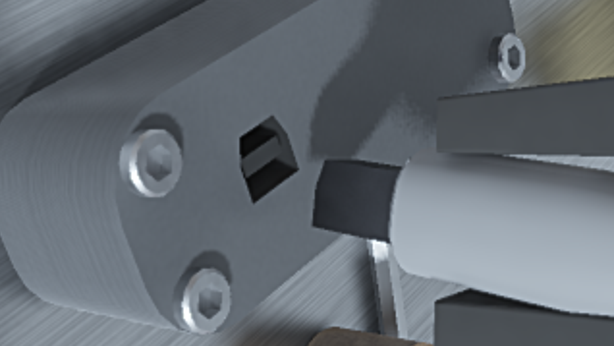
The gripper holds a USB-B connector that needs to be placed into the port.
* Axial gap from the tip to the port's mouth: 0.7 cm
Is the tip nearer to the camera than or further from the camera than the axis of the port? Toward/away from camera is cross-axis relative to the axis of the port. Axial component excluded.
Further
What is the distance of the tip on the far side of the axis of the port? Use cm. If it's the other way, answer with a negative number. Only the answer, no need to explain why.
0.4
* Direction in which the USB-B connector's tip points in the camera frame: [-0.73, -0.10, 0.68]
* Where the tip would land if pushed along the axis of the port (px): (290, 189)
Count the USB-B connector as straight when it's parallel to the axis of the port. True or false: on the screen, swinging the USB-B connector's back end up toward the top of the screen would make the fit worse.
False
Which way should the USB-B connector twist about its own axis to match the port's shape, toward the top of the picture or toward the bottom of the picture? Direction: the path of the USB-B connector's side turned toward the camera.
Down
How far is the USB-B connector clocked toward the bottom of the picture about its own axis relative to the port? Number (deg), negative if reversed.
-27
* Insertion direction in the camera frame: [-0.70, 0.00, 0.72]
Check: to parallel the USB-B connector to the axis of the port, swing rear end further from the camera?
No
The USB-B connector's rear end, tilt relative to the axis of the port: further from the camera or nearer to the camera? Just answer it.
Further
